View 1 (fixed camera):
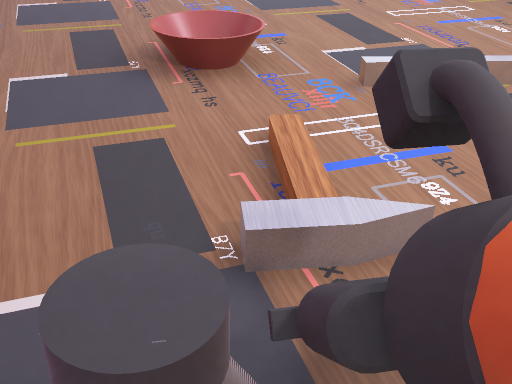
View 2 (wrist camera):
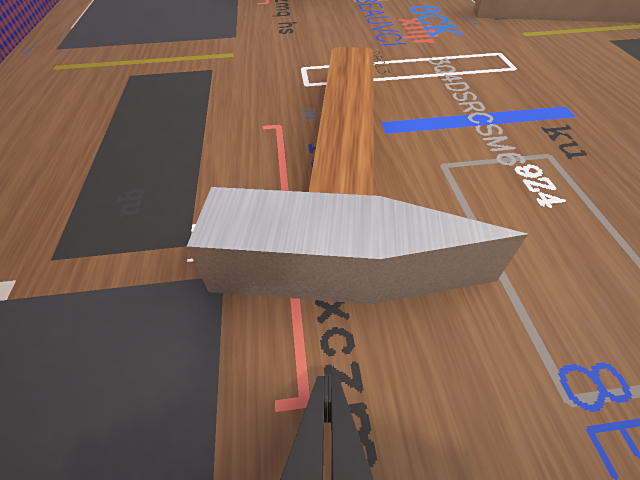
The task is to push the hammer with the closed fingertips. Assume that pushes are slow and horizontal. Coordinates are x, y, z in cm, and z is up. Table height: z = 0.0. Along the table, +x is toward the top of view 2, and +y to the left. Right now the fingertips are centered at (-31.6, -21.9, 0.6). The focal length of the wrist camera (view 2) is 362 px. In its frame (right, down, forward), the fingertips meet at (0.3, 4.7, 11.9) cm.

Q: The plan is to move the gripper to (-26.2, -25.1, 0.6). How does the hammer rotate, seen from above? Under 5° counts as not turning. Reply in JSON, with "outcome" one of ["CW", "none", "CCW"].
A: {"outcome": "CCW"}
